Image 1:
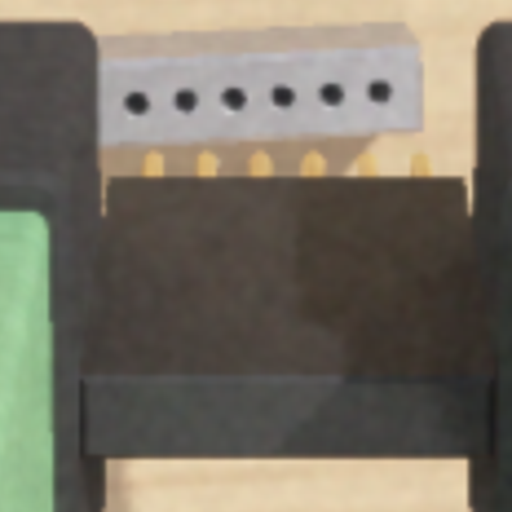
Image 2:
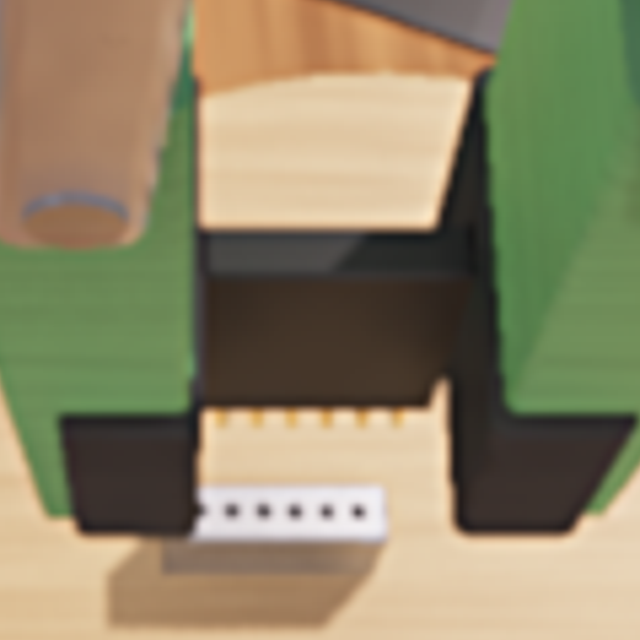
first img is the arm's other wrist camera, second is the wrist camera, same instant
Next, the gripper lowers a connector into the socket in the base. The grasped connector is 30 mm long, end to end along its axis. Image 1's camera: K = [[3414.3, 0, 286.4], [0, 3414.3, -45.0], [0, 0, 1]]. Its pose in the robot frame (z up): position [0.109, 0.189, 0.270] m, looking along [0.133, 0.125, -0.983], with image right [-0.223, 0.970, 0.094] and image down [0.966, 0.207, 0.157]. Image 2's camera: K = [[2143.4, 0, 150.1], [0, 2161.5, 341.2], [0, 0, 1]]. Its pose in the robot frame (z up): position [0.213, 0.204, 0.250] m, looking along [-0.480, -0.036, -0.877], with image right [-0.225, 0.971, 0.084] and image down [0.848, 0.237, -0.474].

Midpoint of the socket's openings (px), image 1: (258, 98)
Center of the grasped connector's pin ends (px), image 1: (286, 162)
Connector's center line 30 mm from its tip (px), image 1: (286, 414)
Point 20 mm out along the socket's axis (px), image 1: (295, 184)
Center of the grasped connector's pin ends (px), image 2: (308, 422)
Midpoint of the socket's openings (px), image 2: (279, 510)
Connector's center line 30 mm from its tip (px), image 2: (337, 252)
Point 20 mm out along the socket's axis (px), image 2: (317, 396)
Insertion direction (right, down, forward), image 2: [-0.08, 0.47, 0.88]
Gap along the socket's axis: 16 mm
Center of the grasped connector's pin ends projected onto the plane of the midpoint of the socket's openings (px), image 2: (279, 509)
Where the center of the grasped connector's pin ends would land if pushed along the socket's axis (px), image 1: (258, 97)
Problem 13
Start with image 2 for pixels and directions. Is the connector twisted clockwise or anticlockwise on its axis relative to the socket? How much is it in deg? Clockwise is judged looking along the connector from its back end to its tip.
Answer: Clockwise, 1°
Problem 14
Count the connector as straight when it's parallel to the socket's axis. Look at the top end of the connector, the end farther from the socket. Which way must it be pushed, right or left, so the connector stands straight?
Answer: Right
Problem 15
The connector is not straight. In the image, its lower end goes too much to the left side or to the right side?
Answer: right
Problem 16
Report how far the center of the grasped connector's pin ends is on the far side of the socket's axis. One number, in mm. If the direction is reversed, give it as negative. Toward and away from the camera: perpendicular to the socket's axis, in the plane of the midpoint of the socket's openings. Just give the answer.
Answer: 0
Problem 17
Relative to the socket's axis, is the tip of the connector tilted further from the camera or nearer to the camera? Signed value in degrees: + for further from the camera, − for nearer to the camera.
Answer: +8
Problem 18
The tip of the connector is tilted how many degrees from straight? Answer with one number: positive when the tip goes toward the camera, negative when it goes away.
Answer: -8°
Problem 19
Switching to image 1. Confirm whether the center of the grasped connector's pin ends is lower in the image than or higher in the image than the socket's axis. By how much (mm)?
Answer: 0 mm
